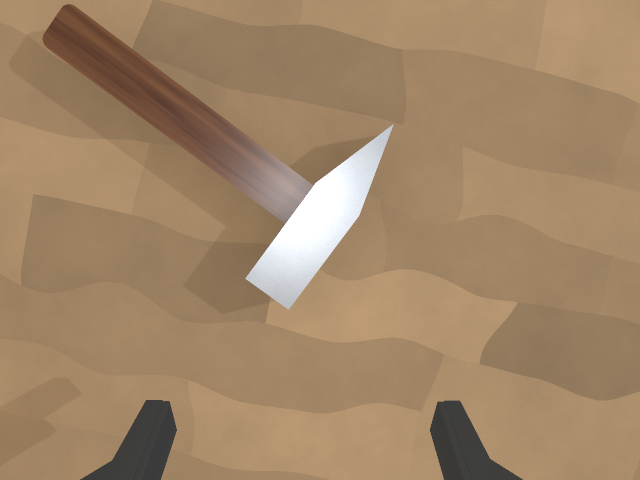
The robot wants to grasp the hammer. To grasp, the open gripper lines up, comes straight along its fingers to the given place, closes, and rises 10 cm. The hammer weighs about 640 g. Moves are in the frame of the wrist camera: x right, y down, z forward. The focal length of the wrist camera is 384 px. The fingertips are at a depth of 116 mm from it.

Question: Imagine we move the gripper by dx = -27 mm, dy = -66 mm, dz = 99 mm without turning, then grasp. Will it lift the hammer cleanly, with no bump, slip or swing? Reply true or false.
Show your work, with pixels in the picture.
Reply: Open fingertips: (192, 214) and (333, 217)
Their height above the table: 19 mm
Way in: a finger hits the hammer at (341, 239).
Answer: false
